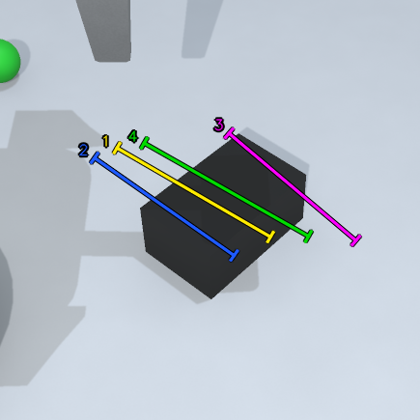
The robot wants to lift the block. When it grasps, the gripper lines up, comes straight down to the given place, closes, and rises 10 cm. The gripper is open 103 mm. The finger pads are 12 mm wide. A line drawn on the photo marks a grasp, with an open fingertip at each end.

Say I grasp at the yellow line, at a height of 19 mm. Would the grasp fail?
No.
